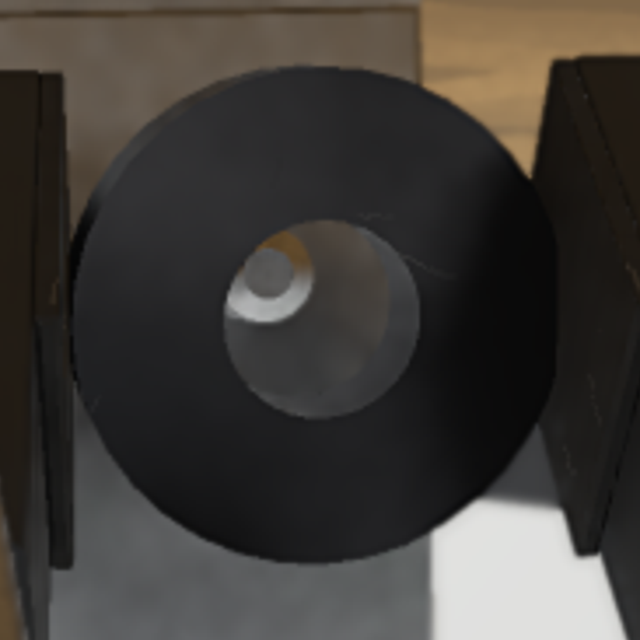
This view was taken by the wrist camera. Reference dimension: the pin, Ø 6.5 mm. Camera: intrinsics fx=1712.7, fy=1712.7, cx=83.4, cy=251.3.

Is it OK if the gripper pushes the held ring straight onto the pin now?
Not yet. Swing the held ring's rear end 5° left and 8° up in the image, pivoting on its leading end. Shift the held ring 2.0 mm up in the image. Then push it straight on.
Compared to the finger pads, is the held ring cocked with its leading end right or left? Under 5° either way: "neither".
left
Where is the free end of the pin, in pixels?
x=268, y=274
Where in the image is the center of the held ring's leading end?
x=298, y=304
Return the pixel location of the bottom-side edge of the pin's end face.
x=268, y=299
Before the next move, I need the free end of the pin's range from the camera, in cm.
11.7 cm
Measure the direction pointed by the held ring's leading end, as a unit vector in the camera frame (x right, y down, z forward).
[-0.11, -0.12, 0.99]
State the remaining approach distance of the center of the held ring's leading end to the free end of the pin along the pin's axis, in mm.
Unclear when looking along the axis: roughly 1 to 13 mm. A look from the side would settle it.
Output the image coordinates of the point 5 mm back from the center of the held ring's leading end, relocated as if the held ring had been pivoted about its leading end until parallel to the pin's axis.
x=309, y=304
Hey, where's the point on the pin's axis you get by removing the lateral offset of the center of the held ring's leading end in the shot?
x=278, y=273
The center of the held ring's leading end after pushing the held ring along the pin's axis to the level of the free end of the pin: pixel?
x=286, y=303
